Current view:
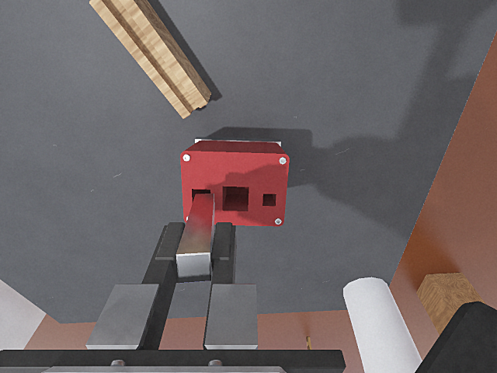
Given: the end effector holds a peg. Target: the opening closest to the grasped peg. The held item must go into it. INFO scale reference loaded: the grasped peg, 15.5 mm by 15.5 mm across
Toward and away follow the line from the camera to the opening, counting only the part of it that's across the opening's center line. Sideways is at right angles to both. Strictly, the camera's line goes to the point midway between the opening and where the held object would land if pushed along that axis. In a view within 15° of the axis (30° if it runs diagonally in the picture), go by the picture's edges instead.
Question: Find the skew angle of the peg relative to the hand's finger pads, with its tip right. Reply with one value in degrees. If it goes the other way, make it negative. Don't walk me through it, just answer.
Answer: -7
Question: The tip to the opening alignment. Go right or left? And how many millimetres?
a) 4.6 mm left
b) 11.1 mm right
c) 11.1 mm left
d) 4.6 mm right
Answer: a
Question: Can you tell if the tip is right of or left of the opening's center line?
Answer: right
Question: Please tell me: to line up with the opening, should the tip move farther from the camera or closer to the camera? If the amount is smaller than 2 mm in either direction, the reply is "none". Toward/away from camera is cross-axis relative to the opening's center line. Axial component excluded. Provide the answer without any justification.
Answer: none
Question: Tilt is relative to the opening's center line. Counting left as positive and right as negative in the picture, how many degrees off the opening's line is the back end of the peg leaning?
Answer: -5°
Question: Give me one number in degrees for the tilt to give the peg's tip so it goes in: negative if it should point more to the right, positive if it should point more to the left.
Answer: -5°
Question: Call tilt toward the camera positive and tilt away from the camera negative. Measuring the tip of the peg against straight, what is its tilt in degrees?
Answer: -6°
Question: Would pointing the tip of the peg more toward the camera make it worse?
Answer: No
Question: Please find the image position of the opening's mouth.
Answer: (201, 198)
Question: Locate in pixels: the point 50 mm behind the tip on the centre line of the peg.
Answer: (201, 226)
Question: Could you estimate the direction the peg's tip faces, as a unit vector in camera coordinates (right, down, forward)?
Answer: [-0.11, -0.26, 0.96]
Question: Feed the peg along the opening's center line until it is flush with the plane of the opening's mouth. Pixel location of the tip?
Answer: (206, 200)
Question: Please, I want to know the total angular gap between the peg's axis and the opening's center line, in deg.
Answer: 7°
